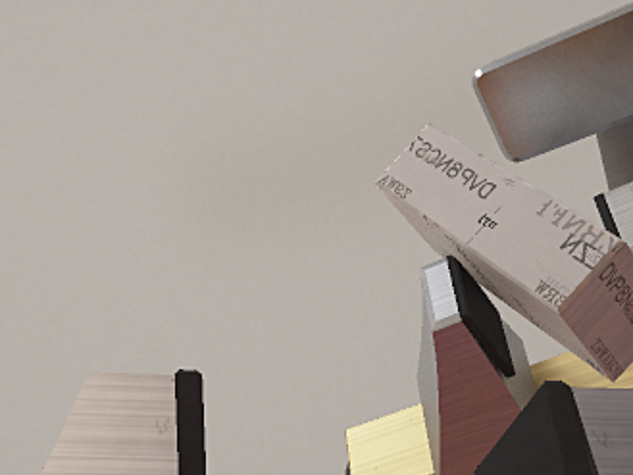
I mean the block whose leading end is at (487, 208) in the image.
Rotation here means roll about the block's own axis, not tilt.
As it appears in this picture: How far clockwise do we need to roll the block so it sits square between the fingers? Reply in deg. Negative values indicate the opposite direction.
+31

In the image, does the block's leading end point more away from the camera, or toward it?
toward

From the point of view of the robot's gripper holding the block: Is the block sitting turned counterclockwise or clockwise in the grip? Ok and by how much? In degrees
31° clockwise
